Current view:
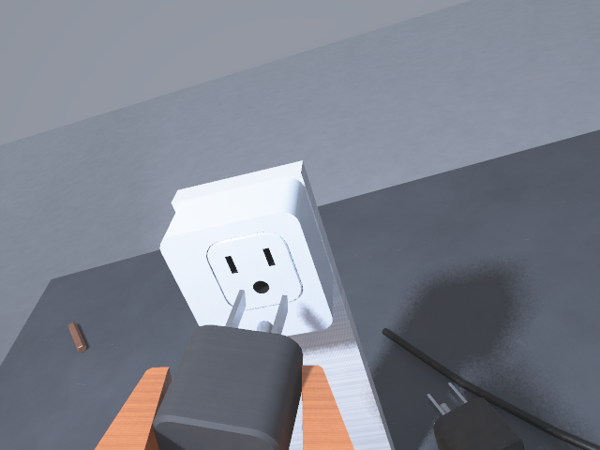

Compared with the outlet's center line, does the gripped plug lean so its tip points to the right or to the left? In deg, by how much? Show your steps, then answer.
Tip at x=265, y=311
30 mm back along its center line: x=237, y=396
If it were straight, that would be at x=251, y=391
The difference has a component of 12.5 px to the left
At about 3.93 px/mm, that's 12.5 / 3.93 = 3.2 mm
Its tail end leans asin(3.2 / 30) = 6° that way, so its tip points to the right
Final answer: 6° right
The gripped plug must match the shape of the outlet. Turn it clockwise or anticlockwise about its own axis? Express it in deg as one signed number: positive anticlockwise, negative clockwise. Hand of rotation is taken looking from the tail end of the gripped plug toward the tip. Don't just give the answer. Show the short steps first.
Across its tip, its midline runs from x=242, y=308 to x=288, y=314
Matched to the outlet, that would run from x=243, y=313 to x=287, y=309
So it's rolled about 16° clockwise
Final answer: 16
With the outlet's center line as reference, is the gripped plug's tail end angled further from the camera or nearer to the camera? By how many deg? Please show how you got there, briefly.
Tip at x=265, y=311
30 mm back along its center line: x=237, y=396
If it were straight, that would be at x=251, y=391
The difference has a component of 8.2 px further from the camera
At about 2.62 px/mm, that's 8.2 / 2.62 = 3.1 mm
Its tail end leans asin(3.1 / 30) = 6° that way, so its tip points nearer to the camera
Final answer: 6° further
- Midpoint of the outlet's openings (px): x=255, y=273
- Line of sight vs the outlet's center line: 39°
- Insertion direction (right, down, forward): [0.07, -0.54, 0.84]
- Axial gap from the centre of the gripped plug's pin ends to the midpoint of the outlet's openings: 16.4 mm
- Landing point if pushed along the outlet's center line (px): x=271, y=277
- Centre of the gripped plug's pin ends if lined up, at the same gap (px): x=247, y=307
